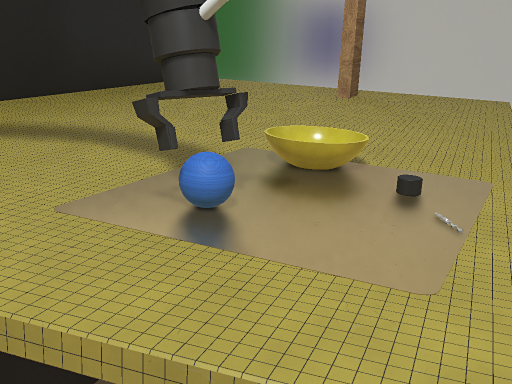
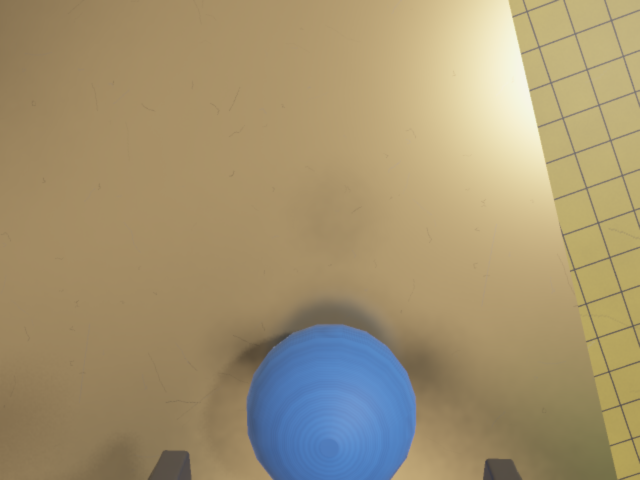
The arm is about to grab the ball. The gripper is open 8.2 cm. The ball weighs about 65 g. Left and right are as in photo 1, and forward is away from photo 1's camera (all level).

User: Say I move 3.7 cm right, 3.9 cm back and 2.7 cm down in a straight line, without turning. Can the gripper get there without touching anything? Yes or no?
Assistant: Yes
